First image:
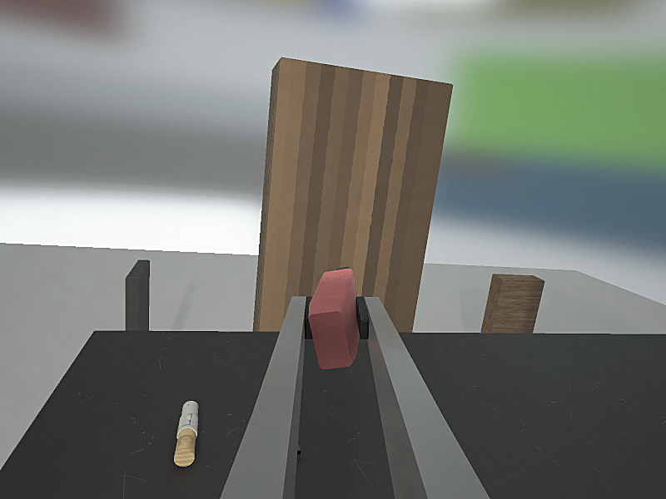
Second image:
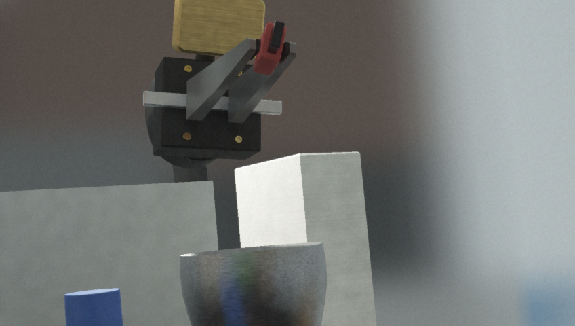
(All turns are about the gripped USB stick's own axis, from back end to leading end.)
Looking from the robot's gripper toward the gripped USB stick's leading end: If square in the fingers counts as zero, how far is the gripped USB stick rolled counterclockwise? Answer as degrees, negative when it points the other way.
12

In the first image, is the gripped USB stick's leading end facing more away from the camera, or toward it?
away

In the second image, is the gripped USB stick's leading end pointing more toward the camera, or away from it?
toward
